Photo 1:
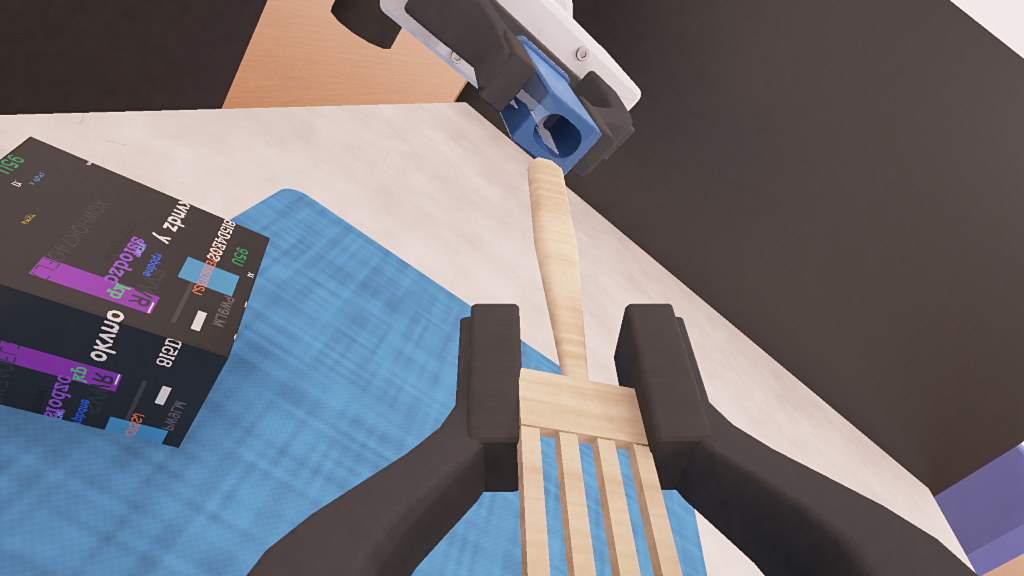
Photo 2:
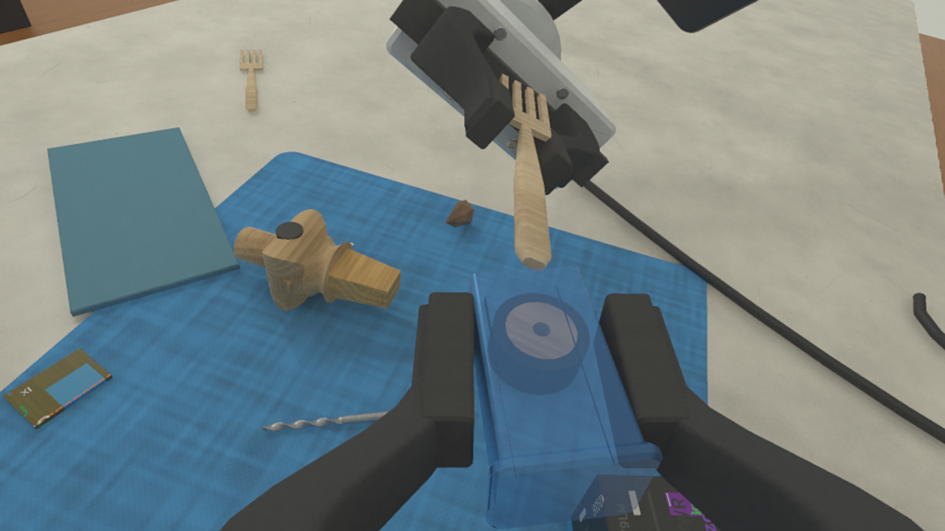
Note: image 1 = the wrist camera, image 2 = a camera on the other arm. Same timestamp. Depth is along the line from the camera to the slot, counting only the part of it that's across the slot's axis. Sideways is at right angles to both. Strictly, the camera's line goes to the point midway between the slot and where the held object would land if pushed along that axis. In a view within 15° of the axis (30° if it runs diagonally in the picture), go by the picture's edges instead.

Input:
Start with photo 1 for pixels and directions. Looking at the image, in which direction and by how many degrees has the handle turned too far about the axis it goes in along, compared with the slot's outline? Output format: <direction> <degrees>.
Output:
counterclockwise 25
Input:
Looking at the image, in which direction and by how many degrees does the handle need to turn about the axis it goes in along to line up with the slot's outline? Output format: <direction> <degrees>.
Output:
clockwise 25
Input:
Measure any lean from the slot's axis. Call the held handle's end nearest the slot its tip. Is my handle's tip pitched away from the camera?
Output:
Yes.
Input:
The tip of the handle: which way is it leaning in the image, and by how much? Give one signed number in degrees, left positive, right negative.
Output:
-8°
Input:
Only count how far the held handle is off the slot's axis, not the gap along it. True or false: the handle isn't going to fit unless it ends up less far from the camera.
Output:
False
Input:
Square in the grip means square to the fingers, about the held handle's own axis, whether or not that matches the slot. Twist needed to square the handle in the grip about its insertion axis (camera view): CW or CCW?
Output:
CCW
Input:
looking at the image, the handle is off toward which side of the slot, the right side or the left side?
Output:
the left side
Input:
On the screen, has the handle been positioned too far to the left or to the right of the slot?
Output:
It has been positioned too far to the left.
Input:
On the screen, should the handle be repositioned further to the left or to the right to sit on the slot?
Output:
It should be repositioned further to the right.
